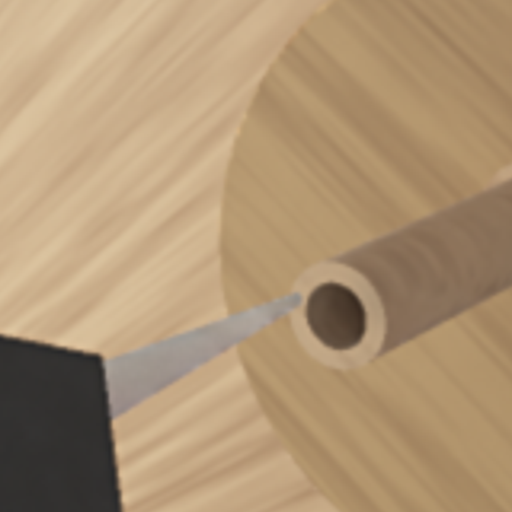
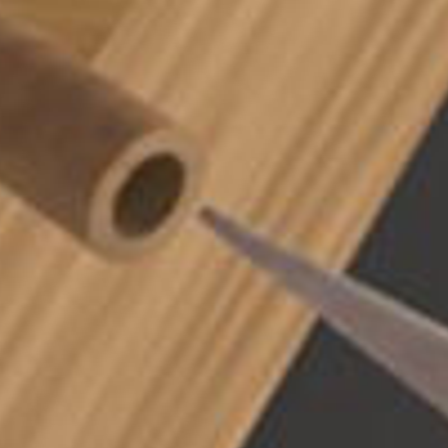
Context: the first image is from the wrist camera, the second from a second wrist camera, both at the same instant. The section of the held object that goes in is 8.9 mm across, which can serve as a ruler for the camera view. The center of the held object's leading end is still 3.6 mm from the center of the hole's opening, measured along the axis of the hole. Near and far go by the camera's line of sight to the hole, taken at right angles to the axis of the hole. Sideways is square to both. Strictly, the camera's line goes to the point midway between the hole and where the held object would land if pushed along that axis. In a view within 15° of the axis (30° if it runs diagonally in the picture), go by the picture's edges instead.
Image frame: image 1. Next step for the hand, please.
Move the held object 0.4 cm toward the bottom of the picture and 0.2 cm toward the viewer. Then slide it straight in.
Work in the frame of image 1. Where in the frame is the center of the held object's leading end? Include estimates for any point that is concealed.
(297, 299)
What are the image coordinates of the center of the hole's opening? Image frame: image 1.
(335, 316)
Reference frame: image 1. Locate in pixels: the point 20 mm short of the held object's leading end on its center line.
(199, 346)
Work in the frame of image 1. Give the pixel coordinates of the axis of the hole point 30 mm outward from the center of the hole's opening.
(189, 387)
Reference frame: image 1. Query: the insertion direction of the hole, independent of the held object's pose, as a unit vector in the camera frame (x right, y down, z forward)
[0.75, -0.34, 0.57]
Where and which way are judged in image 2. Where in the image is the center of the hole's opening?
(149, 196)
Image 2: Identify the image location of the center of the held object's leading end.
(204, 213)
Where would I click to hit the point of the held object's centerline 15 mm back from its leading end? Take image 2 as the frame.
(312, 283)
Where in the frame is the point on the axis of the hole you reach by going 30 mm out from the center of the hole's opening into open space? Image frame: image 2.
(369, 347)
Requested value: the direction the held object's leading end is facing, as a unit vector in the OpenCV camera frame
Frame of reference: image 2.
[-0.74, -0.35, 0.57]
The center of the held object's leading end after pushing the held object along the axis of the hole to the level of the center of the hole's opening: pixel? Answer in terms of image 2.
(179, 197)
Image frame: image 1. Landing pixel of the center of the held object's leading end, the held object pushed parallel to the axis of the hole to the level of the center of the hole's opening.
(313, 291)
